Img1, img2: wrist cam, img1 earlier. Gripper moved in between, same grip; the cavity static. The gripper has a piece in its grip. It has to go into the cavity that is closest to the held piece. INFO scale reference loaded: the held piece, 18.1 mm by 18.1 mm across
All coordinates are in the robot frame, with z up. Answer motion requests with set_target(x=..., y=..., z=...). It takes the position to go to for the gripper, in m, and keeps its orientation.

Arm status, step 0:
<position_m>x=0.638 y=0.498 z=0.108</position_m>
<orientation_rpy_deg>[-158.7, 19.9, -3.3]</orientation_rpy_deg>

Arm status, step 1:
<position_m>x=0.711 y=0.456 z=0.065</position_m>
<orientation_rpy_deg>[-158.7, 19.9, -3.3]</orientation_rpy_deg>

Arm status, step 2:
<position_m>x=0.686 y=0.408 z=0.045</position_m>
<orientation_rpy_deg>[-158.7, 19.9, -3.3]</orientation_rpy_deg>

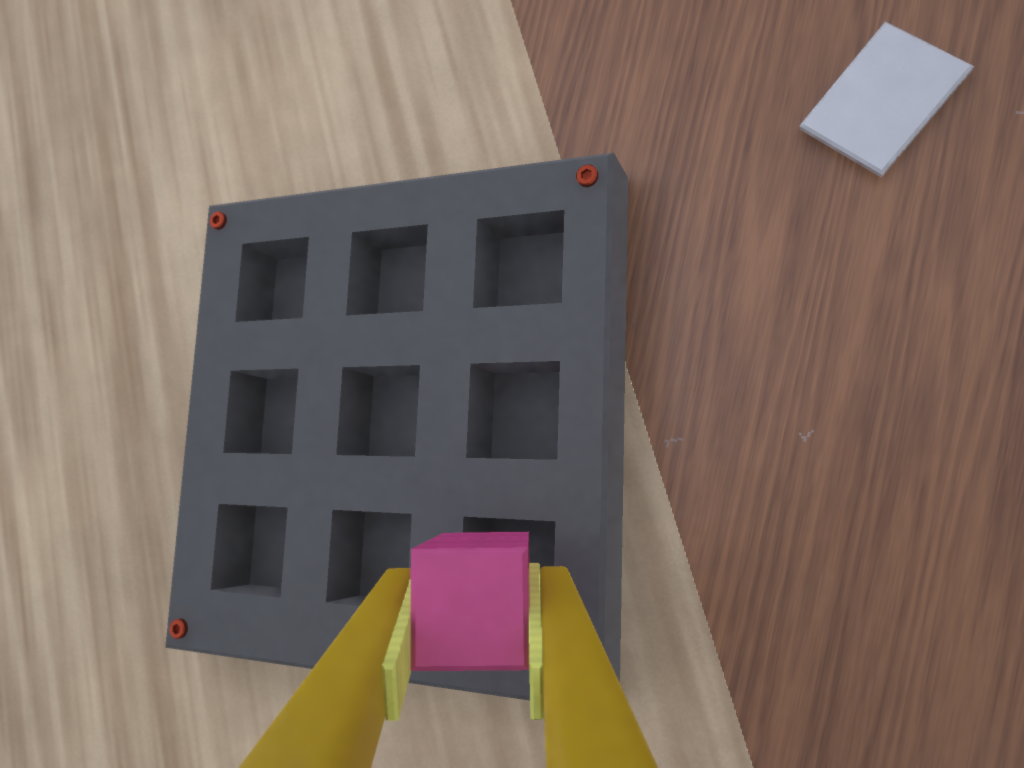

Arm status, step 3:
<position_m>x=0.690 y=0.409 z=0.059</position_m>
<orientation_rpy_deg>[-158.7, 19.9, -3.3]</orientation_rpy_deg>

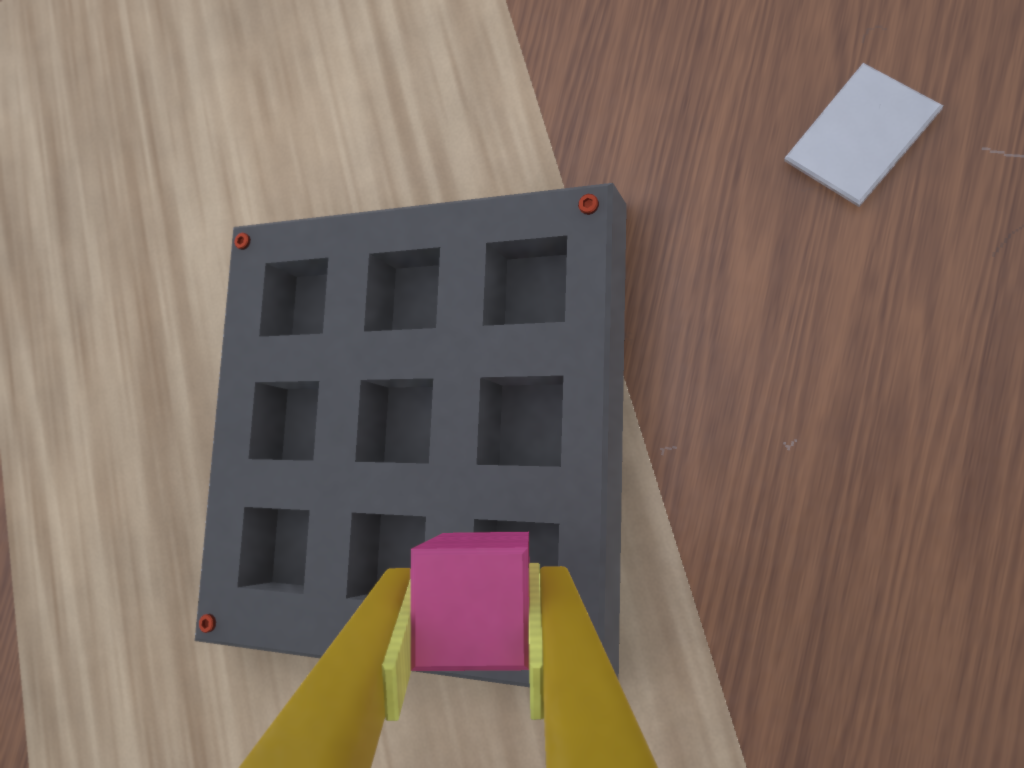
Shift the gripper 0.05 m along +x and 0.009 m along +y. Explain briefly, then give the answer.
Now at x=0.690 y=0.409 z=0.059
Move by x=0.050 y=0.009 z=0.000
x: 0.690 + 0.050 = 0.740
y: 0.409 + 0.009 = 0.418
z: 0.059 + 0.000 = 0.059
Final answer: set_target(x=0.740, y=0.418, z=0.059)
